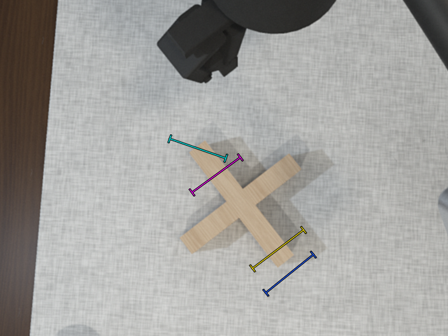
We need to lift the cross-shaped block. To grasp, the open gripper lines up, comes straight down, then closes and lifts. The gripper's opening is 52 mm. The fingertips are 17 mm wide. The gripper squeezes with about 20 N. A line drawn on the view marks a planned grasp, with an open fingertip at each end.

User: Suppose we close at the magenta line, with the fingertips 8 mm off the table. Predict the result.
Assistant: It's held firmly, and lifts cleanly.
